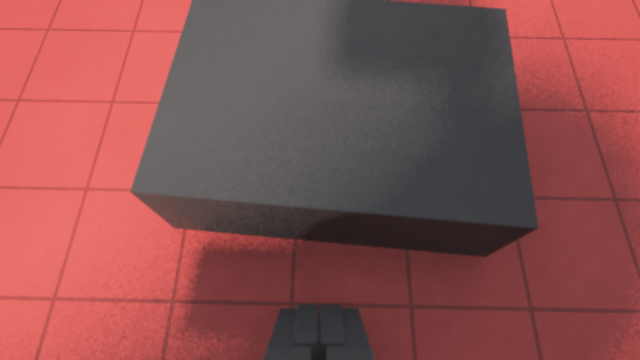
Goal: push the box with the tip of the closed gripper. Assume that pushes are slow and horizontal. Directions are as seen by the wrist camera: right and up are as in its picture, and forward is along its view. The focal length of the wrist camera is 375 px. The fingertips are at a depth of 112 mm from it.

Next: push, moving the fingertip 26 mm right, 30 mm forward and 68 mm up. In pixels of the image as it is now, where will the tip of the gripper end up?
(388, 114)

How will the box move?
It slides, and turns counterclockwise by about 25° (seen from above).

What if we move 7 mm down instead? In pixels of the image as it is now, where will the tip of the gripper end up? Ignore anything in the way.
(319, 346)
